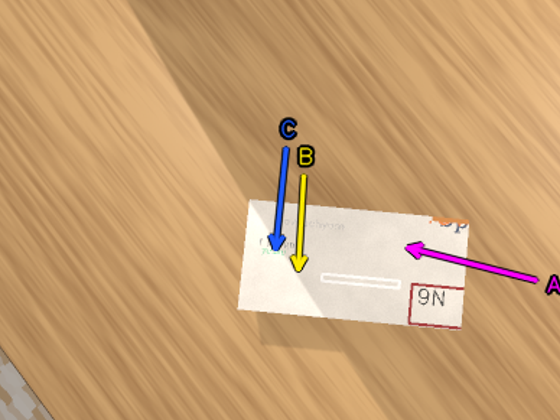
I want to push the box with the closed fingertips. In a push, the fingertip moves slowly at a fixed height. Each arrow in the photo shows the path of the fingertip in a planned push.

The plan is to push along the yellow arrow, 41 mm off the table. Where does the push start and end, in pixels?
From [303, 176] to [298, 269]

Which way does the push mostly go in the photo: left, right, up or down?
down

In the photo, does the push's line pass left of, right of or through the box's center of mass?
Left of it

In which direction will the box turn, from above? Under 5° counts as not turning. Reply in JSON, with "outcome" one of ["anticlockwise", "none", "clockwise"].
{"outcome": "anticlockwise"}
